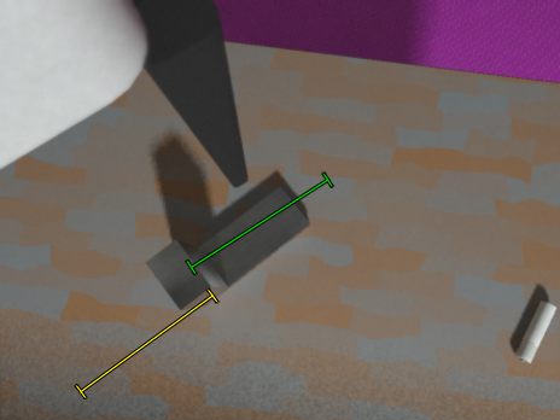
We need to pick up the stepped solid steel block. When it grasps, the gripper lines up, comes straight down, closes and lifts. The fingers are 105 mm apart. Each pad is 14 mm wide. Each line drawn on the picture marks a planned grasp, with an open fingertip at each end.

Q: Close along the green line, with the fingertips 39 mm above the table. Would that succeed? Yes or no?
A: No
